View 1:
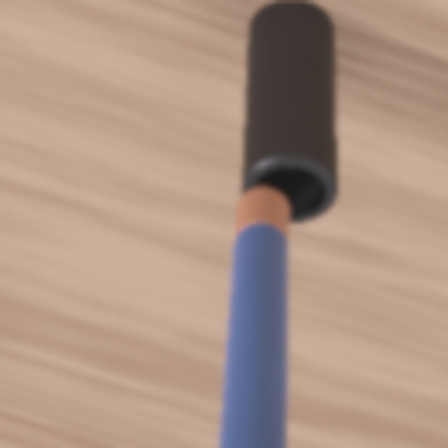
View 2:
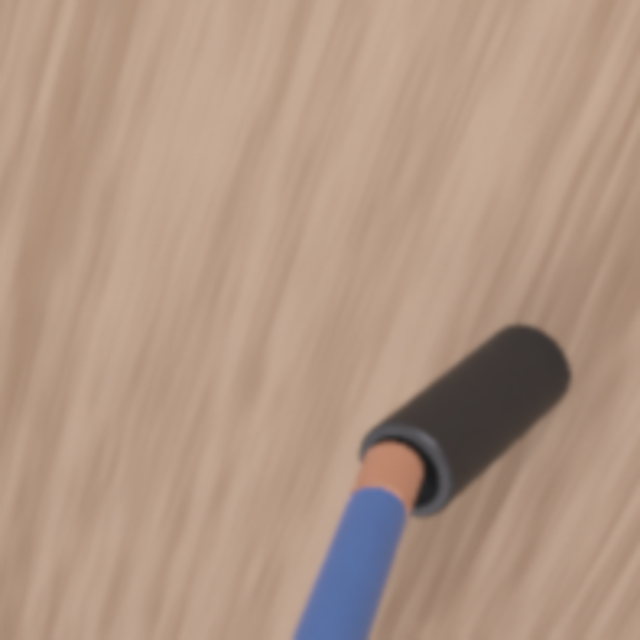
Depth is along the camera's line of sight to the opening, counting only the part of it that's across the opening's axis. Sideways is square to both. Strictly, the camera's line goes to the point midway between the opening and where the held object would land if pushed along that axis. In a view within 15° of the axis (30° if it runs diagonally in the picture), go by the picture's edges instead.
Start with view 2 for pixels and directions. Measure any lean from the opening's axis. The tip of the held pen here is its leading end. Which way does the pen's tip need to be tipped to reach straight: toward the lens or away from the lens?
Toward the lens, by 15.3°.

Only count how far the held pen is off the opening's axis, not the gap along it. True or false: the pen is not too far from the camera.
True

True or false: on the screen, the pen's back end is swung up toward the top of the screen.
False

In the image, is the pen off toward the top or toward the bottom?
Top

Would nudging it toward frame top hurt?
Yes

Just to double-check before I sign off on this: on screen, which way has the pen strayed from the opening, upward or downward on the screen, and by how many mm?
Upward, 1 mm
